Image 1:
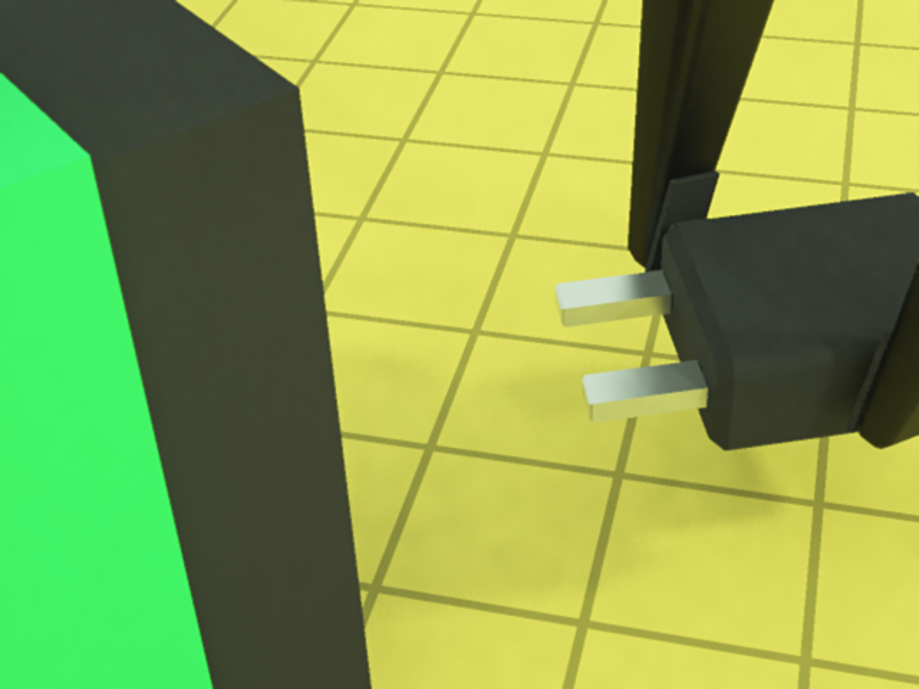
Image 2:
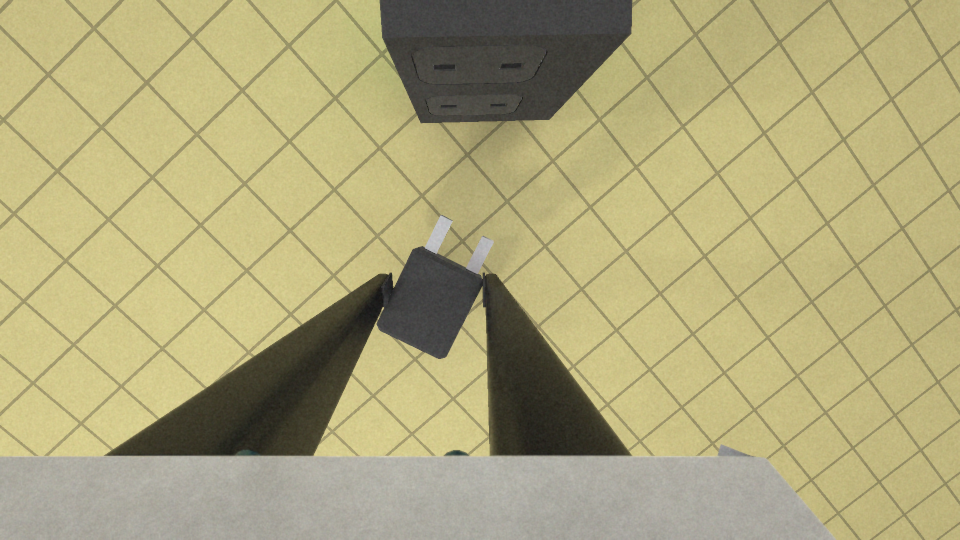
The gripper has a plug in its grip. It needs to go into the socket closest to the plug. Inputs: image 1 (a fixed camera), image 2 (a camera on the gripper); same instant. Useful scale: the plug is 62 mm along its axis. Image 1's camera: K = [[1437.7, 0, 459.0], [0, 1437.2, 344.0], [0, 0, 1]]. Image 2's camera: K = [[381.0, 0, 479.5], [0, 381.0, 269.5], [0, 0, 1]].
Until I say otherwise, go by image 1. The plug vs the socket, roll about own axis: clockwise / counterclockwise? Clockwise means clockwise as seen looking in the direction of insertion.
counterclockwise

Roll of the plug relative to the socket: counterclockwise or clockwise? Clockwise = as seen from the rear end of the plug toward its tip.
counterclockwise

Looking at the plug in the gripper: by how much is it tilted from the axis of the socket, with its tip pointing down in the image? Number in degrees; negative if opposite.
-19

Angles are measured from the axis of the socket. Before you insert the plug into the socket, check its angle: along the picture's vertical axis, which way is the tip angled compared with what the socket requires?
Up

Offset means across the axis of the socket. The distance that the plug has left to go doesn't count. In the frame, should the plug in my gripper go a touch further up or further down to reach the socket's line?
up

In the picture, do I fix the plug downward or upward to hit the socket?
Fix it upward in the picture.

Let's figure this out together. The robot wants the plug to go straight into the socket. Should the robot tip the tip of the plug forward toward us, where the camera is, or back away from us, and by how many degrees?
Forward toward us, 22 degrees.

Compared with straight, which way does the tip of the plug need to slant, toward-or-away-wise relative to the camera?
Toward the camera
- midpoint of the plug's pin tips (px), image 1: (571,350)
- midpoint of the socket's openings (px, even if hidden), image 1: (251,453)
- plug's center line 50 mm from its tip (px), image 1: (882,308)
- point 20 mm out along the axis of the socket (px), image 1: (371,393)
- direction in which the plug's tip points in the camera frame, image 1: [-0.99, 0.13, -0.06]
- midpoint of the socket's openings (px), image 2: (473,106)
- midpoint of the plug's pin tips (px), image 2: (467,227)
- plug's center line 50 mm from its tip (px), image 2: (422,319)
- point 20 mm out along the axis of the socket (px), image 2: (475,152)
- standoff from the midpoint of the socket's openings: 53.8 mm
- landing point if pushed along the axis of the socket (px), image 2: (462,110)
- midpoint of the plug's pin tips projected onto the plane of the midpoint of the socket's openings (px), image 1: (274,504)
